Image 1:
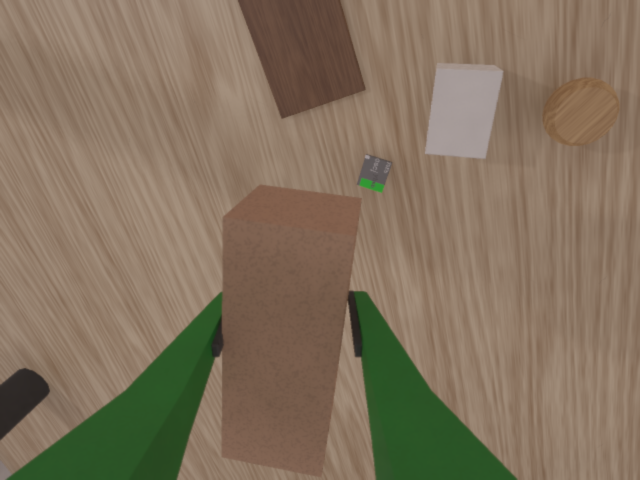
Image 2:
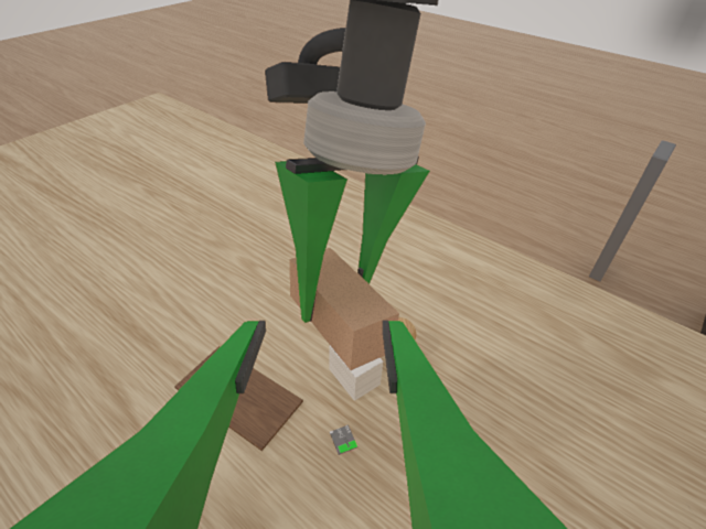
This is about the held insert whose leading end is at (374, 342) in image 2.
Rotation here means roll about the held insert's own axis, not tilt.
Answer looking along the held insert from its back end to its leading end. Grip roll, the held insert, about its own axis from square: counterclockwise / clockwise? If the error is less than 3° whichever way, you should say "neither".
Clockwise
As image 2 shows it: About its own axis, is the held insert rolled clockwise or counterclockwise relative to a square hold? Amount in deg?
Counterclockwise, 8°
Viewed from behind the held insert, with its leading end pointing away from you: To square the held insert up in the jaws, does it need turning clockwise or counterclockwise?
Counterclockwise
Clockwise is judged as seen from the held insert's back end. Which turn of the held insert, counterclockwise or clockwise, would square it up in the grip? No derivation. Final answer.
Counterclockwise
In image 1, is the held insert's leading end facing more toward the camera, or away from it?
Away
